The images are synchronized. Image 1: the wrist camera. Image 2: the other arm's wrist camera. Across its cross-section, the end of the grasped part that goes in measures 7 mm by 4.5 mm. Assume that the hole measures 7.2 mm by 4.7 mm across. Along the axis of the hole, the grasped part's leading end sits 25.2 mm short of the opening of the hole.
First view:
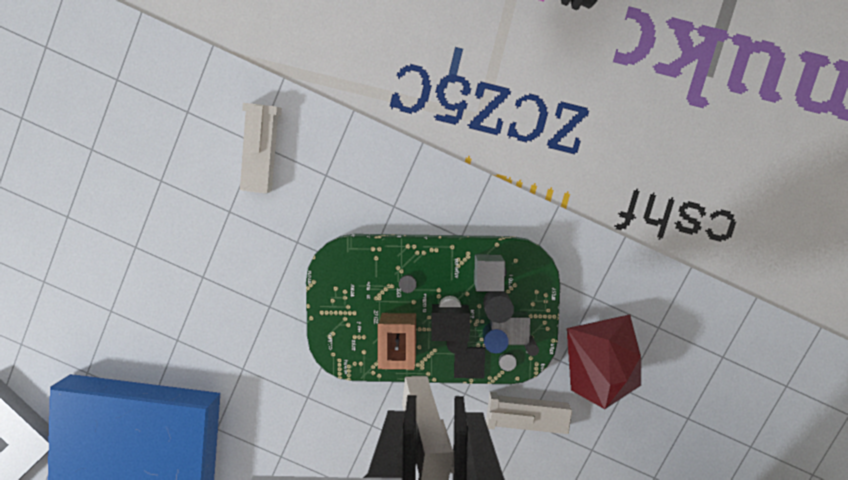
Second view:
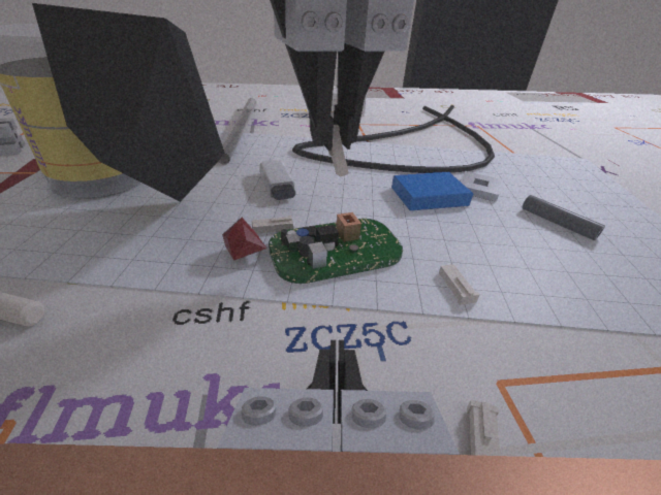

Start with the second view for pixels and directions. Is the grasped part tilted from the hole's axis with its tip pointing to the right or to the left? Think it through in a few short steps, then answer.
Tip at [342, 174]
10 mm back along its center line: [337, 153]
If it were straight, that would be at [343, 154]
The difference has a component of 6.8 px to the left
At about 2.2 px/mm, that's 6.8 / 2.2 = 3.1 mm
Its tail end leans asin(3.1 / 10) = 18° that way, so its tip points to the right
Answer: Right
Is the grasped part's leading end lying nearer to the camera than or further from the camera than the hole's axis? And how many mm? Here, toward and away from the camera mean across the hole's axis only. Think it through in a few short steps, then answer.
The second view: tip at [342, 174], hole at [348, 218]
The first view: tip at [414, 389], hole at [396, 346]
Let g be the gap along the axis, d the offset away from the second view's camera, and s the offset to the right in the second view
s ≈ -5.0 mm
In the second view it looks 20.3 mm out along the axis: 0.85 g + 0.53 d + 0.01 s = 20.3
In the first view it looks 7.7 mm out along the axis: 0.33 g + 0.92 d - 0.22 s = 7.7
Solving: g = 25.1 mm, d = -1.8 mm
Answer: Nearer, 1.8 mm
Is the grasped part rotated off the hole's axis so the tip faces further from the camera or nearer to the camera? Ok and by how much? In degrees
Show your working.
Tip at [342, 174]
10 mm back along its center line: [337, 153]
If it were straight, that would be at [343, 154]
The difference has a component of 1.4 px further from the camera
At about 0.86 px/mm, that's 1.4 / 0.86 = 1.6 mm
Its tail end leans asin(1.6 / 10) = 9° that way, so its tip points nearer to the camera
Answer: Nearer, 9 deg
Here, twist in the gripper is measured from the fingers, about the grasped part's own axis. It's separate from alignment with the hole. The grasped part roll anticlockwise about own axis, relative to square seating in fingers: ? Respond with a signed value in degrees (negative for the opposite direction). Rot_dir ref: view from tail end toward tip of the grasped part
-6
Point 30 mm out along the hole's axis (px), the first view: [386, 397]
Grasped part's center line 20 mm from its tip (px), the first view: [434, 463]
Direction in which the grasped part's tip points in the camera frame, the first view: [-0.19, -0.42, 0.89]
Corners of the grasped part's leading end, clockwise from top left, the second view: [336, 174], [344, 171], [349, 174], [339, 177]
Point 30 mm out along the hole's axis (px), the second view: [354, 164]
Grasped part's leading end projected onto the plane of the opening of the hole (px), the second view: [338, 219]
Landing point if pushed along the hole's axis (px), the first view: [418, 348]
